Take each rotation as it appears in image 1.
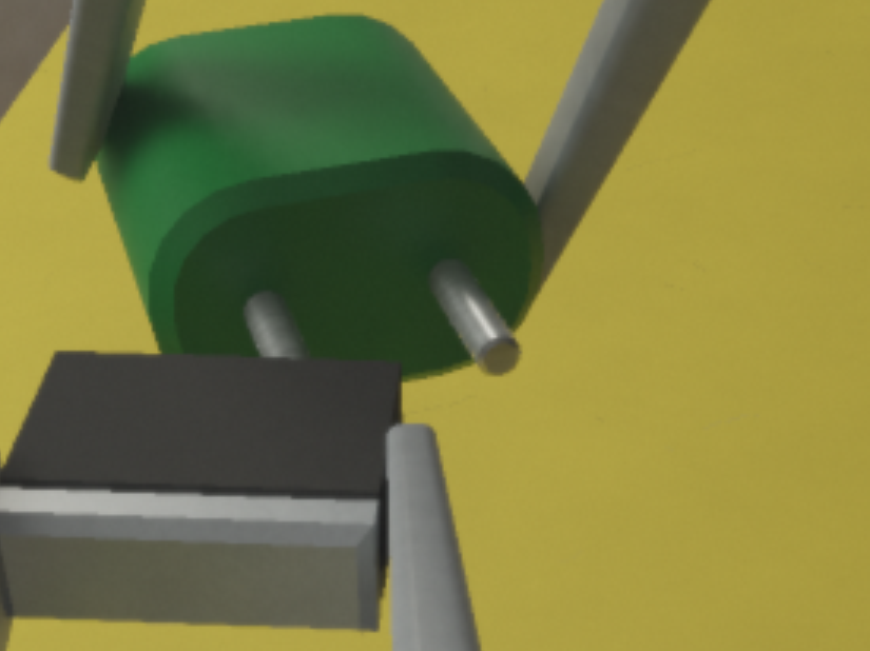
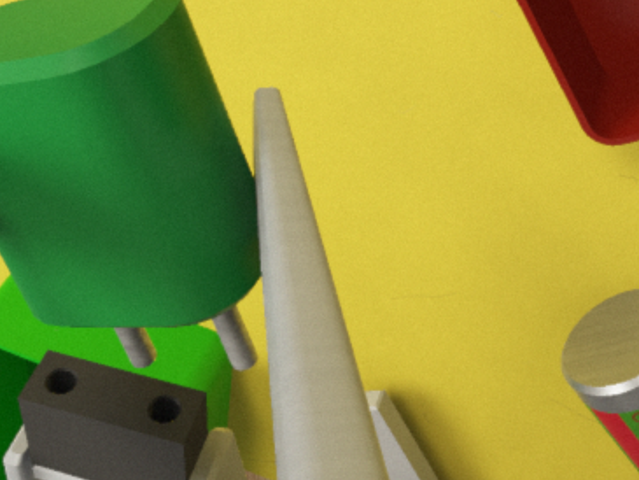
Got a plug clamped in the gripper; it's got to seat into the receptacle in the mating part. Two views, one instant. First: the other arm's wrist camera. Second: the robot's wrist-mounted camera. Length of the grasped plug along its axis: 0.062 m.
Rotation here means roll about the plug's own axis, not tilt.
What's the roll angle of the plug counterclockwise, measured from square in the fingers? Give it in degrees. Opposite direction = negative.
24
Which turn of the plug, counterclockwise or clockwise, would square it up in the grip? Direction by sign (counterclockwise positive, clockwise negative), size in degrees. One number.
-24
